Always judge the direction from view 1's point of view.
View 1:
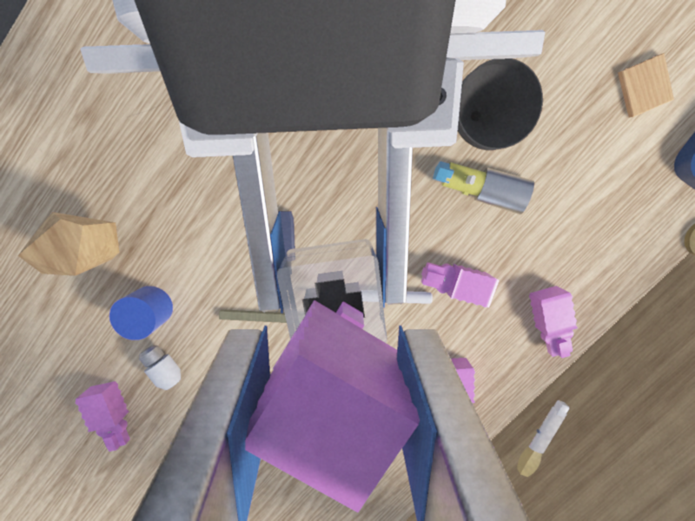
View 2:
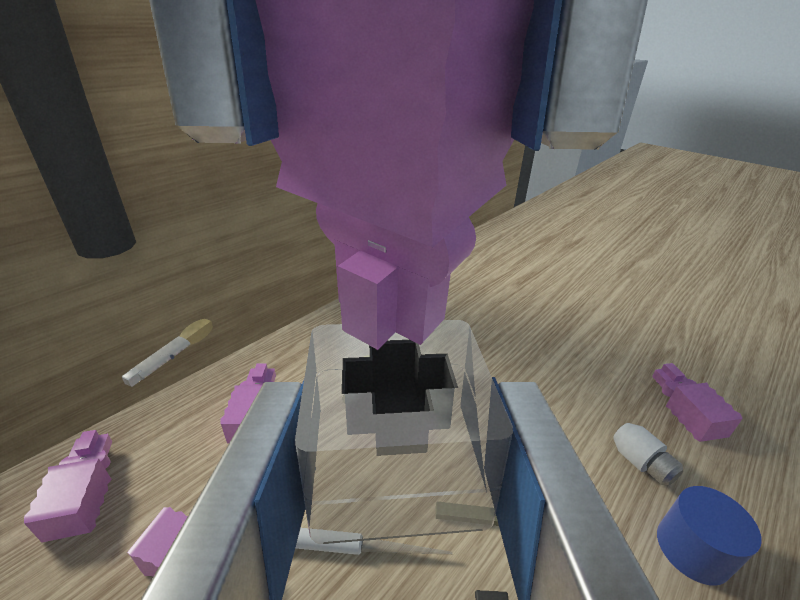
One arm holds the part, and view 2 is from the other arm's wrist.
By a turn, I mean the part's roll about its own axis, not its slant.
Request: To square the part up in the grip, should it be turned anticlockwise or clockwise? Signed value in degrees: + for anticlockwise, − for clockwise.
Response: 31
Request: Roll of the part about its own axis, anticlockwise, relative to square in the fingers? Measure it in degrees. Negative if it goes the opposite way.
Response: -31
